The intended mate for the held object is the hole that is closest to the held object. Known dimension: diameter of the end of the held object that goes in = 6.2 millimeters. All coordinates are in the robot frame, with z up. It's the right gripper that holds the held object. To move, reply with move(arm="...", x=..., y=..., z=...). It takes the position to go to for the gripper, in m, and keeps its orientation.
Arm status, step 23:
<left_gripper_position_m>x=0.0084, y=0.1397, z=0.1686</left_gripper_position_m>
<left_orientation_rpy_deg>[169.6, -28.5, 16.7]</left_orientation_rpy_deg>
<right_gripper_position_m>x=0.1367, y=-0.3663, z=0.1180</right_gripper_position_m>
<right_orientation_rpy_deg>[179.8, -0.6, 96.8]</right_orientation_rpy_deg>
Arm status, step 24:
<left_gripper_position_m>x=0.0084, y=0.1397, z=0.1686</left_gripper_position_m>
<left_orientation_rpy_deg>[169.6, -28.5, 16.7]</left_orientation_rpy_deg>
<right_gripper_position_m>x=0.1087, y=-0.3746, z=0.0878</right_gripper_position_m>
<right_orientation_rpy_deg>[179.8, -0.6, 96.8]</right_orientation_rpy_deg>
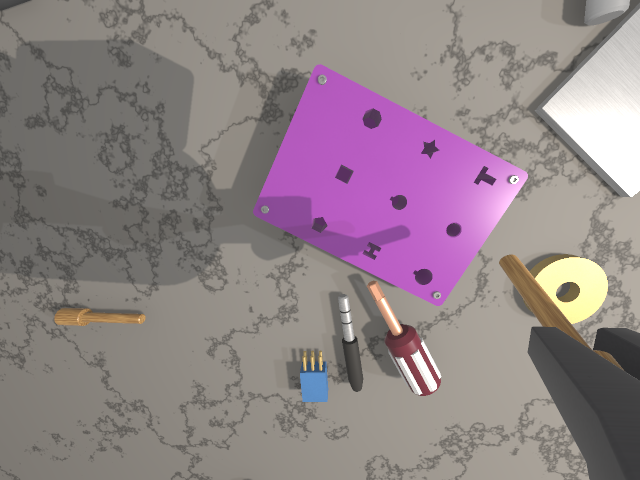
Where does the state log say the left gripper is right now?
x=0.0084, y=0.1397, z=0.1686
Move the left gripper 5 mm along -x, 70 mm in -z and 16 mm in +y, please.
move(arm="left", x=0.0034, y=0.1557, z=0.0986)
